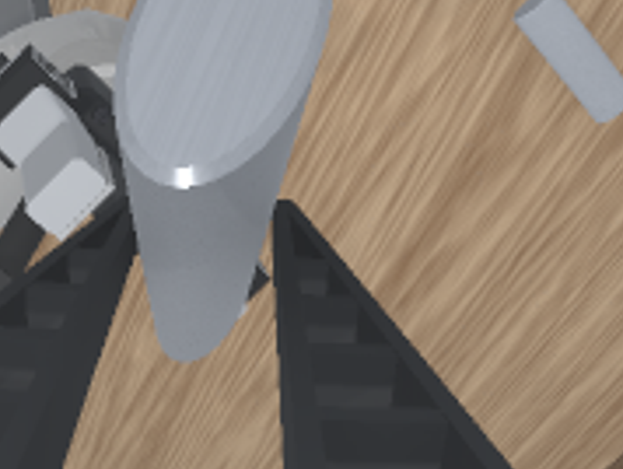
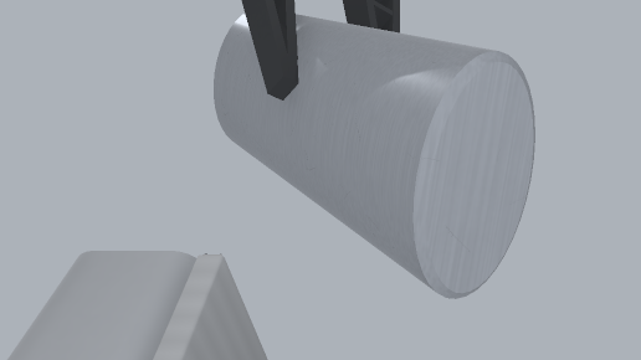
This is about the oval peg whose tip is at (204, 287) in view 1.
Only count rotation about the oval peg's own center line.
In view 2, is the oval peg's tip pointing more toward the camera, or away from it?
Toward
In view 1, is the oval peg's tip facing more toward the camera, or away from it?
Away
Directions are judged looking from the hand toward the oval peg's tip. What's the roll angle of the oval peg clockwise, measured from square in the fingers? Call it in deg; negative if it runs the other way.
17.2
